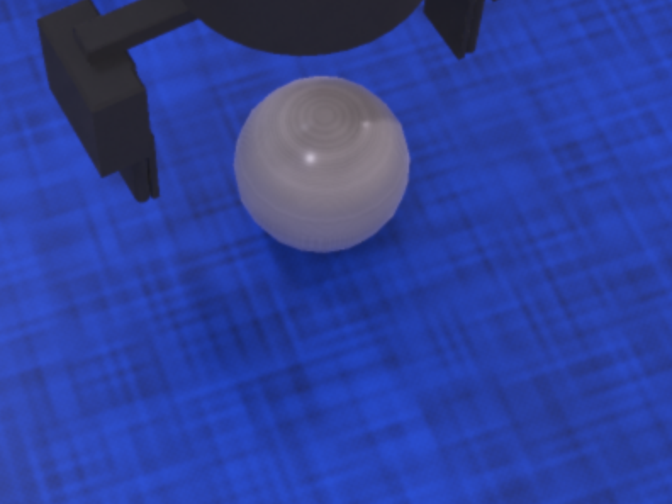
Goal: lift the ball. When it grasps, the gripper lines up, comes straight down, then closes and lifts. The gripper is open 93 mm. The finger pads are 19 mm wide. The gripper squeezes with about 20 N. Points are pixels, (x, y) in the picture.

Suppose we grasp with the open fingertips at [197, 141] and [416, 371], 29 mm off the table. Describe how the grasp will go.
A finger catches its edge, and pushes it aside.
